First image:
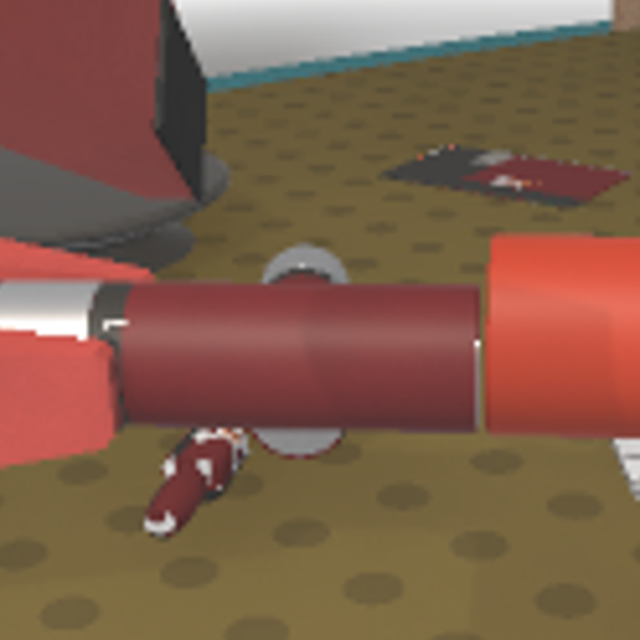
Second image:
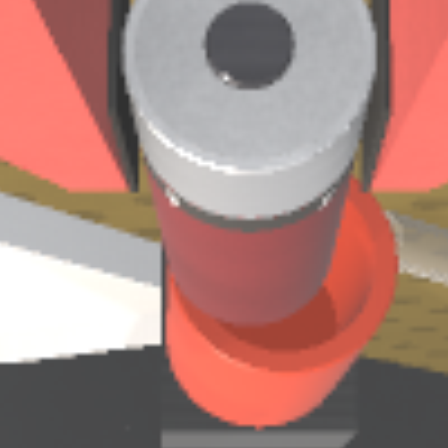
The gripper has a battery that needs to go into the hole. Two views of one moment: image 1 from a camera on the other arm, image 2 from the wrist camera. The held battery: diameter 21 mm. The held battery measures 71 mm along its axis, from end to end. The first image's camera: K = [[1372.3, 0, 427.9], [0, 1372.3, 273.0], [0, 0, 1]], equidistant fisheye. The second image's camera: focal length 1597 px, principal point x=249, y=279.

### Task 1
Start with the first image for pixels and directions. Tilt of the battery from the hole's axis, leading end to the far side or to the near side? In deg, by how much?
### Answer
Far side, 3°
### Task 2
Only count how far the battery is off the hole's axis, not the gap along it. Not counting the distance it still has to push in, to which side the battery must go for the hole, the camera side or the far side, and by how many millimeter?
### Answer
To the far side, 3.3 mm.
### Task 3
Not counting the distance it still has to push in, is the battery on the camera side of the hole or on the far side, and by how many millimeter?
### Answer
On the camera side, 3.3 mm.
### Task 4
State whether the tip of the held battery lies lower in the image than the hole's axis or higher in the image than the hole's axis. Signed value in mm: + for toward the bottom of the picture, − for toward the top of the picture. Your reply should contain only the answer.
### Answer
3.5
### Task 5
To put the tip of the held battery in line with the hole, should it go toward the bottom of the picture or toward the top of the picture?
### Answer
Up
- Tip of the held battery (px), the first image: x=479, y=359
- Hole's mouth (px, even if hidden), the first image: x=490, y=334
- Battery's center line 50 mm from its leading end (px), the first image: x=133, y=354
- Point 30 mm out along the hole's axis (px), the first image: x=285, y=328
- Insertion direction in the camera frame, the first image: [1.00, 0.02, -0.09]
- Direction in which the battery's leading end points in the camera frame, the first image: [1.00, 0.01, -0.03]
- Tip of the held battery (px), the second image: x=249, y=243
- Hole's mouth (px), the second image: x=284, y=260
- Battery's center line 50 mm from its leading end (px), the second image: x=249, y=122
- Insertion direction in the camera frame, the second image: [-0.06, 0.21, 0.98]
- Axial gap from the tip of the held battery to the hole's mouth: 1.3 mm
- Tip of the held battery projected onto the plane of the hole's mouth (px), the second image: x=249, y=245
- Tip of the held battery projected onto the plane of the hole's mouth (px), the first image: x=488, y=359
